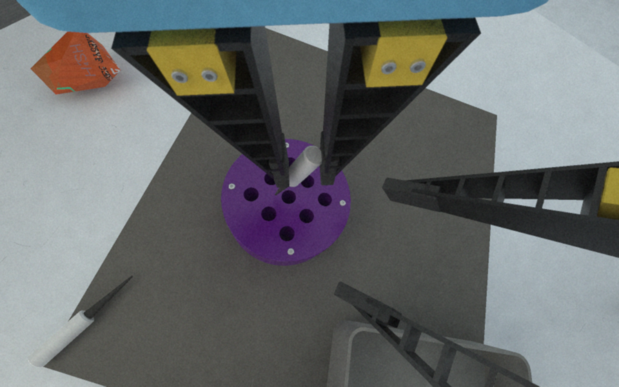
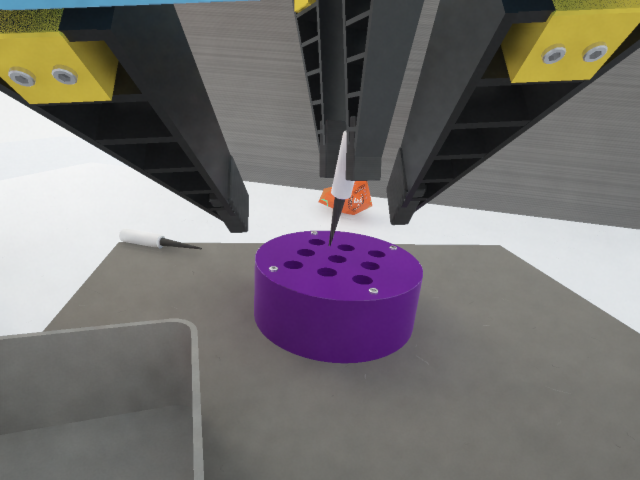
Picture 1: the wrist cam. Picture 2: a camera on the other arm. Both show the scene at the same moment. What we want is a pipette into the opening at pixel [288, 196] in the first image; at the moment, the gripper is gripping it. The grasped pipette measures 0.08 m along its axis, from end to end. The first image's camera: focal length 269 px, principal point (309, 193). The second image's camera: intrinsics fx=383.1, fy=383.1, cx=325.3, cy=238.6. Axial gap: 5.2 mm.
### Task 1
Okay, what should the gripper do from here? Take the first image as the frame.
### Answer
Swing the pipette's top 14° to the left, pivoting on its tip. Shift the pipette 11.3 mm to the right and 1.9 mm away from the viewer. Then guide it straight in.
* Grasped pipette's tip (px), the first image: (275, 194)
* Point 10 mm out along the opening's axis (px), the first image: (289, 193)
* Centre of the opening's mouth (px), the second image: (337, 258)
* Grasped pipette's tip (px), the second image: (329, 245)
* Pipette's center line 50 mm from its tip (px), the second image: (344, 180)
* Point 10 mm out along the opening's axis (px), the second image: (338, 245)
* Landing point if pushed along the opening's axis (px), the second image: (328, 252)
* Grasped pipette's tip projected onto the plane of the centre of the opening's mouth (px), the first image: (275, 196)

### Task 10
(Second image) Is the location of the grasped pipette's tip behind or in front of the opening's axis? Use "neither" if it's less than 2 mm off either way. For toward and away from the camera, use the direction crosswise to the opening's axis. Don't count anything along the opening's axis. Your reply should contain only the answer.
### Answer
Behind

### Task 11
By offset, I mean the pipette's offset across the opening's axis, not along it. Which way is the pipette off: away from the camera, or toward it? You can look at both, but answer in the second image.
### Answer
away
